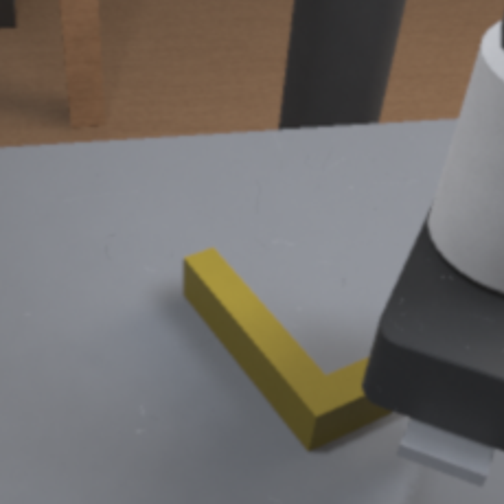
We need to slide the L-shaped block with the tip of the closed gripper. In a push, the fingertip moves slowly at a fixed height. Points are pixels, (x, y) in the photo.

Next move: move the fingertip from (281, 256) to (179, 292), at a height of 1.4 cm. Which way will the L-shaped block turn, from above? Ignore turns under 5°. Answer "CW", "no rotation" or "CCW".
CCW
